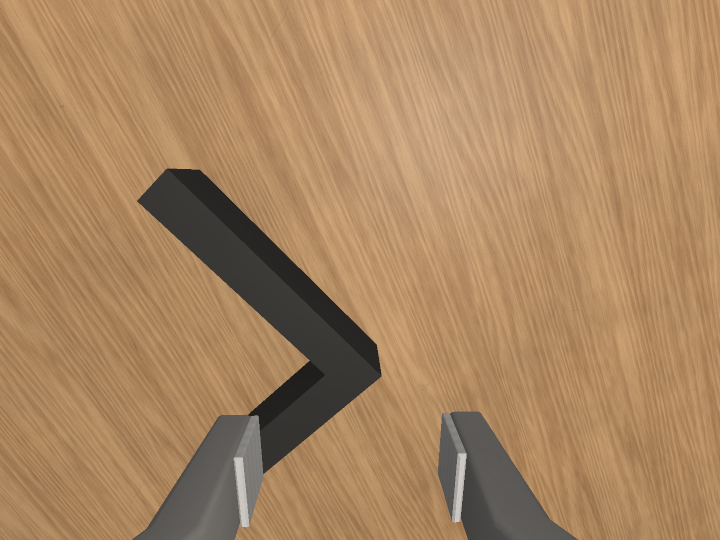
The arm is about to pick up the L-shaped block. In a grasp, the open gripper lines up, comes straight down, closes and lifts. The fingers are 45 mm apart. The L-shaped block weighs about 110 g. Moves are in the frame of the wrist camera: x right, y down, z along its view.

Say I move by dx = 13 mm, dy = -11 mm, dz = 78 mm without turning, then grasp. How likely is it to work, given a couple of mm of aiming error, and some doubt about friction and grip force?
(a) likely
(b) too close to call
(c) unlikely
c
